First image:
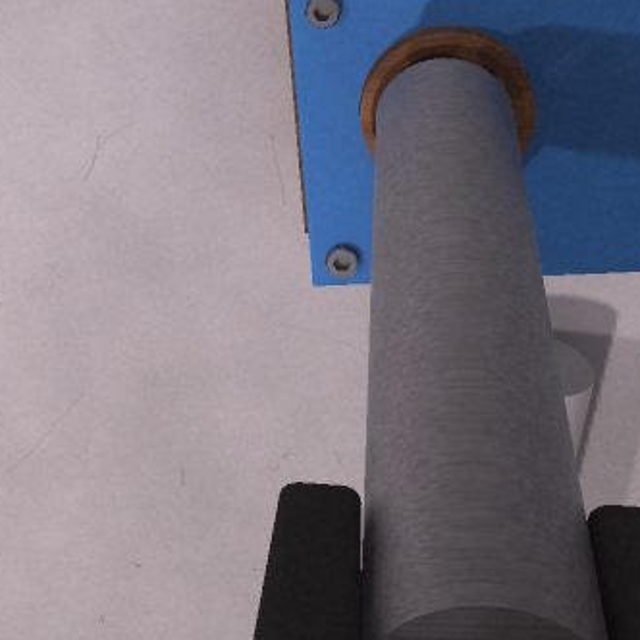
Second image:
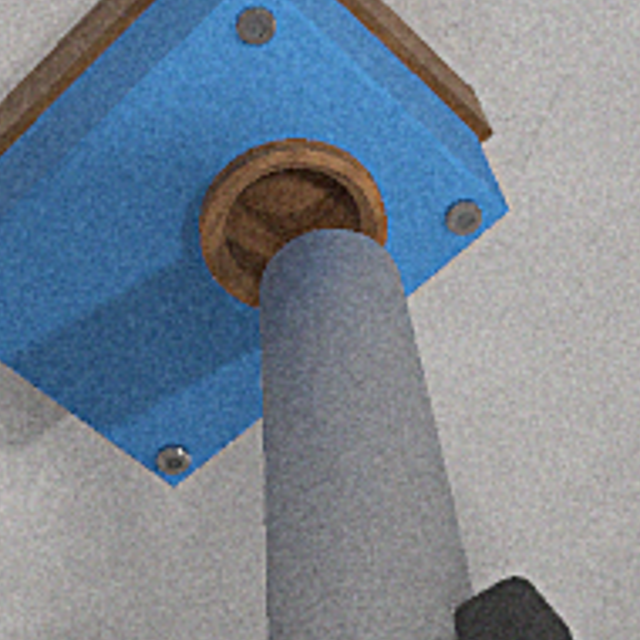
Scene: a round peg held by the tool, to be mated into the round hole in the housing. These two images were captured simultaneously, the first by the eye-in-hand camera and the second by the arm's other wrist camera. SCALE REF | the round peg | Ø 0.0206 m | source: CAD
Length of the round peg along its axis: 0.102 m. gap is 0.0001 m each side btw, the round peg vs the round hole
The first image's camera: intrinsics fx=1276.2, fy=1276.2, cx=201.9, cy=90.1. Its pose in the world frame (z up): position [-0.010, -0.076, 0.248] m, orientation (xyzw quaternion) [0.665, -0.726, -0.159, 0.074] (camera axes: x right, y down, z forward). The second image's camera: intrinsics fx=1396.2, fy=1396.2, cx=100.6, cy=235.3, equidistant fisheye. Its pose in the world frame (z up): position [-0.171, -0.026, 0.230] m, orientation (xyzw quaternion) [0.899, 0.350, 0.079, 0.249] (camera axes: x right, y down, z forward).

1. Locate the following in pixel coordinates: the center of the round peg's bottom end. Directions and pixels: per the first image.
(443, 119)

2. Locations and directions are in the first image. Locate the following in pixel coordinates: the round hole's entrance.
(447, 116)

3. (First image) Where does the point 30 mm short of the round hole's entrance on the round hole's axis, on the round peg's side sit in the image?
(464, 190)

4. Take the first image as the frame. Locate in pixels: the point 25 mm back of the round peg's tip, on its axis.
(450, 204)

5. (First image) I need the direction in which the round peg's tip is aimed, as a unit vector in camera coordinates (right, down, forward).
[0.14, -0.44, 0.89]

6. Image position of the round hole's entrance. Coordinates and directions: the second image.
(294, 235)

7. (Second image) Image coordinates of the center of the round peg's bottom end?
(330, 294)

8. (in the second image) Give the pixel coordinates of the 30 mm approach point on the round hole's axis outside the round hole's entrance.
(313, 351)

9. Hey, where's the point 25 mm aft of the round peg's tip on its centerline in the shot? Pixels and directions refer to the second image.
(342, 382)

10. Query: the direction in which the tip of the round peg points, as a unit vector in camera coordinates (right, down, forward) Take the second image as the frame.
[0.09, -0.40, 0.91]

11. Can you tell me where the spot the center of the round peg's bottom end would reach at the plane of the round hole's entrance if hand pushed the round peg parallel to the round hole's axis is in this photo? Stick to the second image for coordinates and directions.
(321, 247)

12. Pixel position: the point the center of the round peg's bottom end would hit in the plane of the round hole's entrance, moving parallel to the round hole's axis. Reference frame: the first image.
(437, 91)

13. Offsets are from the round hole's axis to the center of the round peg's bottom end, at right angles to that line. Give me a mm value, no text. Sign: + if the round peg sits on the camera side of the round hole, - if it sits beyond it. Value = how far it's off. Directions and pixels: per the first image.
4.6

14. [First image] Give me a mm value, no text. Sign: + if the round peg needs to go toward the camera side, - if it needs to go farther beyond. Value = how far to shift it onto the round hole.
-4.6

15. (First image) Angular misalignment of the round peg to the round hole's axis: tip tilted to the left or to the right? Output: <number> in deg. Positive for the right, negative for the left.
4

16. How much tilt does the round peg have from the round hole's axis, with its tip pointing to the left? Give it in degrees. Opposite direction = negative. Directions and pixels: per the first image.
-4

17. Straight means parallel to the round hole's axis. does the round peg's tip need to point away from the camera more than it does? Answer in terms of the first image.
yes

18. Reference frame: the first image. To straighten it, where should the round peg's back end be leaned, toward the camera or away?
It should be leaned toward the camera.

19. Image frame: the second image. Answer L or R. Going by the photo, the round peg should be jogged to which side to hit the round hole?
L

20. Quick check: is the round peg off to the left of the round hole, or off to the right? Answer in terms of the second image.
It's off to the right.
